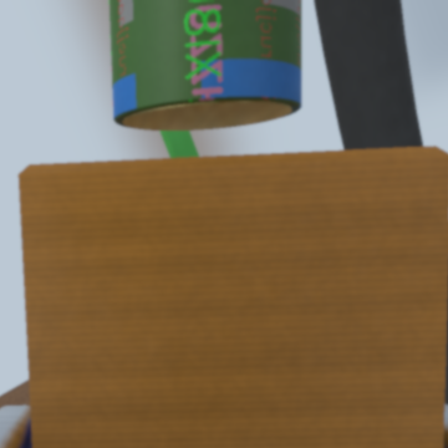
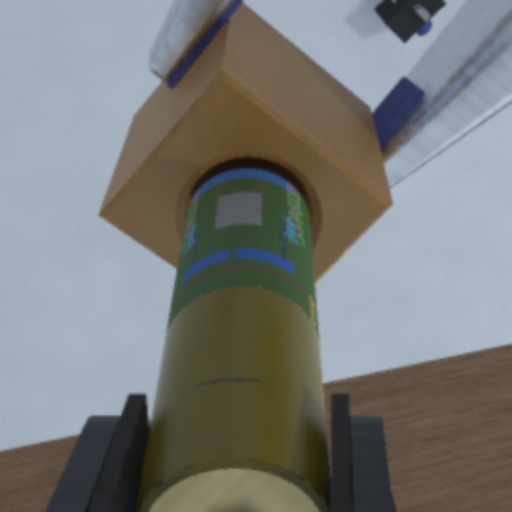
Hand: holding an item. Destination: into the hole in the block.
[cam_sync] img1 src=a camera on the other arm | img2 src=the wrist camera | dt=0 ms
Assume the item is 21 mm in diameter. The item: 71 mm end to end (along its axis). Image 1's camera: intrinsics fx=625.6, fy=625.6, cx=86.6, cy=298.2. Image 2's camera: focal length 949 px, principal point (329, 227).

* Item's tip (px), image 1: (205, 118)
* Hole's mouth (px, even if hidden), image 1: (193, 171)
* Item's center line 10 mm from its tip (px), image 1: (203, 27)
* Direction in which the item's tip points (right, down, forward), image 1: [0.04, 0.99, 0.12]
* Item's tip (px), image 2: (248, 224)
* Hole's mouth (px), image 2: (249, 219)
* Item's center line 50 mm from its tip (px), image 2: (239, 414)
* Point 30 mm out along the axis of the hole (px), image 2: (243, 313)
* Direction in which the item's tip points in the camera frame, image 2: [-0.06, -0.47, 0.88]
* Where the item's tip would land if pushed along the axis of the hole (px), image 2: (249, 208)
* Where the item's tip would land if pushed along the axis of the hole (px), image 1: (206, 170)
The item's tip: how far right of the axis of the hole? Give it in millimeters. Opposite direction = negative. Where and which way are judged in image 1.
1.5
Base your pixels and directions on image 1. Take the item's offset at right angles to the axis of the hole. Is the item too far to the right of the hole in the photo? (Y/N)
Y
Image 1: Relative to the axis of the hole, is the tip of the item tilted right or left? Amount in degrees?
0°
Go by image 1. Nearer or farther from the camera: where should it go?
farther
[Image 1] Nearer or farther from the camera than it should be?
nearer
